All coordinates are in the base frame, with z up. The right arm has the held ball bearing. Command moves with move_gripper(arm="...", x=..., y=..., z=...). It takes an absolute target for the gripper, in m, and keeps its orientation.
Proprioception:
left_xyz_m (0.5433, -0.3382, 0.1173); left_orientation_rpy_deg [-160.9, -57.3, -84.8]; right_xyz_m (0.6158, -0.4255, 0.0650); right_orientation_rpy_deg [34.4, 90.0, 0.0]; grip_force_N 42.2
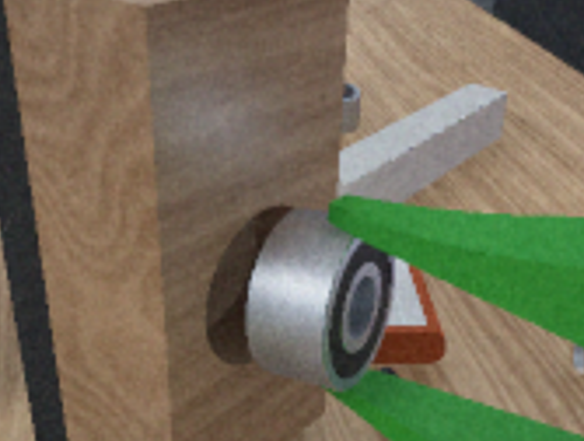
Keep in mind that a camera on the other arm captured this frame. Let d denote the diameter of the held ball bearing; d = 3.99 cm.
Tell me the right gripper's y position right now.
-0.4255
